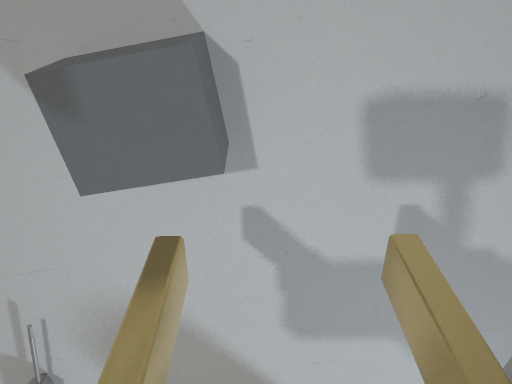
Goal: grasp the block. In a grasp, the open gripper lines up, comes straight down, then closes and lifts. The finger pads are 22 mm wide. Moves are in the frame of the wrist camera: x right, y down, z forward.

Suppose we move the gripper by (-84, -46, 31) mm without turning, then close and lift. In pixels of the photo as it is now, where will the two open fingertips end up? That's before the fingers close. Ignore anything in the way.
(17, 146) and (178, 144)

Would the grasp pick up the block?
No
